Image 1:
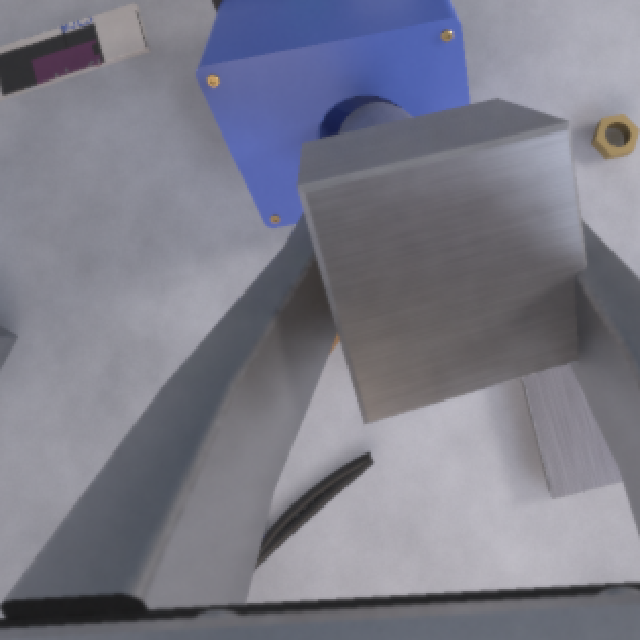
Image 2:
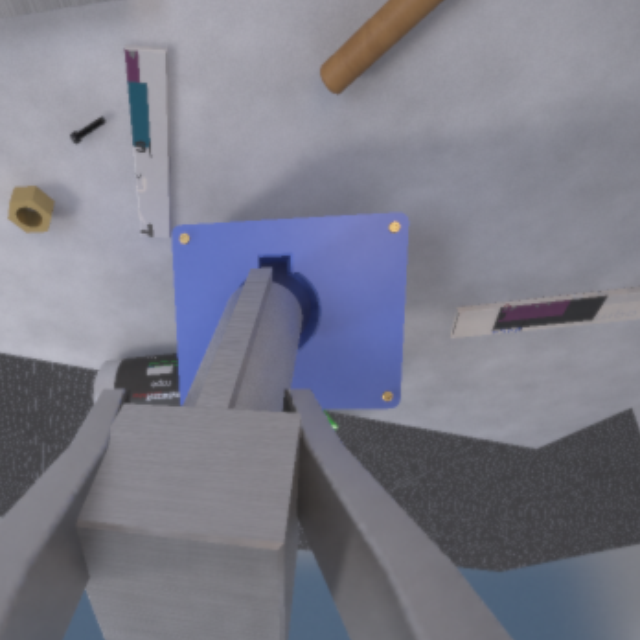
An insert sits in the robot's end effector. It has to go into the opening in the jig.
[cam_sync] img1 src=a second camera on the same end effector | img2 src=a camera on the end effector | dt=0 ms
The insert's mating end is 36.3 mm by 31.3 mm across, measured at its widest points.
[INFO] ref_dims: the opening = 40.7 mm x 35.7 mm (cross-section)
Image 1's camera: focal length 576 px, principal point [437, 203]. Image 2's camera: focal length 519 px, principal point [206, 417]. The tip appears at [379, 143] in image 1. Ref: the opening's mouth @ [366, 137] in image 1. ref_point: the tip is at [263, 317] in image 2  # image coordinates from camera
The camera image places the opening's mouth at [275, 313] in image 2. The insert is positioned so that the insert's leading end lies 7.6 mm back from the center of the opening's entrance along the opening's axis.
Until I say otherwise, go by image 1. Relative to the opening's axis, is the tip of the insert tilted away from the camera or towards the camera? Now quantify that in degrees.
Away, 24°
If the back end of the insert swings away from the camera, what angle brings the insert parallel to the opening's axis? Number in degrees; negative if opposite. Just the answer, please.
24
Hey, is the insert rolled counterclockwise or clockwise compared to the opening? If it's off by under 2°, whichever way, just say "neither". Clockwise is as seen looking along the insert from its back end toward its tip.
neither
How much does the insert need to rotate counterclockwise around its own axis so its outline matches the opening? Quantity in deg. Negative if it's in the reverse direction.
1
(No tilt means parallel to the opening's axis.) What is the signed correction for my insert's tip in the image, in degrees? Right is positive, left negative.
4°
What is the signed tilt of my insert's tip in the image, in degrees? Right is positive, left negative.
-4°
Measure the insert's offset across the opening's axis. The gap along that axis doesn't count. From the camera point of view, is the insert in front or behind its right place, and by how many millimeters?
In front, 1.7 mm
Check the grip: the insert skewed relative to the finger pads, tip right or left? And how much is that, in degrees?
Left, 13°
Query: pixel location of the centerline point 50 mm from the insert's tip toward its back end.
[397, 172]
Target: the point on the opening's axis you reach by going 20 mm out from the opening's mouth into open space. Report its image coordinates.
[368, 168]
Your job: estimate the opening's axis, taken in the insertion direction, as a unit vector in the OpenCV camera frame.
[-0.14, -0.65, 0.75]
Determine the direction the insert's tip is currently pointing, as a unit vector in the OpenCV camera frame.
[-0.20, -0.27, 0.94]
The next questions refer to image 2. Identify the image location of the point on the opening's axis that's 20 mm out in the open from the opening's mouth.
[276, 315]
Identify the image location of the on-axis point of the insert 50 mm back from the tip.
[242, 386]
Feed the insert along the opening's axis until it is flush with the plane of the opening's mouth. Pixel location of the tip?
[263, 316]
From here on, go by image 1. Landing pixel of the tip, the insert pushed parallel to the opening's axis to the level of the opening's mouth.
[378, 132]
